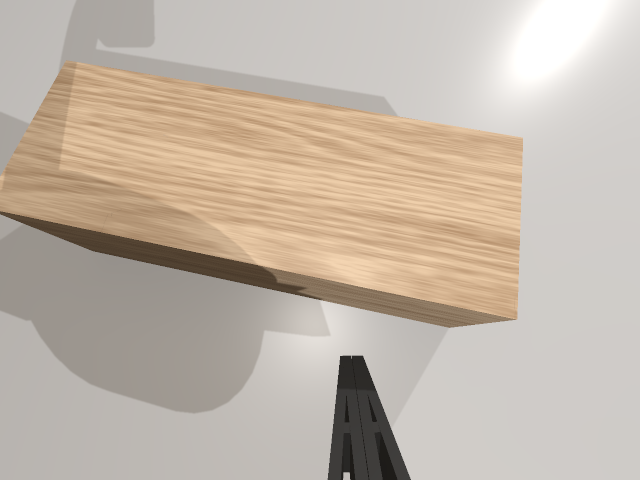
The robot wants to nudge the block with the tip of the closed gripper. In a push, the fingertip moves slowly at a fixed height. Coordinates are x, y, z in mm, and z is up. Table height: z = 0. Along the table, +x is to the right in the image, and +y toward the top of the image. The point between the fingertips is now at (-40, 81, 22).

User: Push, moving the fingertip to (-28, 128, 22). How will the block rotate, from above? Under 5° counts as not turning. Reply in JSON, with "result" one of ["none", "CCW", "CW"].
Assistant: {"result": "CCW"}

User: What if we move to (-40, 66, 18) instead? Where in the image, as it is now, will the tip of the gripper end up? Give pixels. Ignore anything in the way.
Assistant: (351, 411)
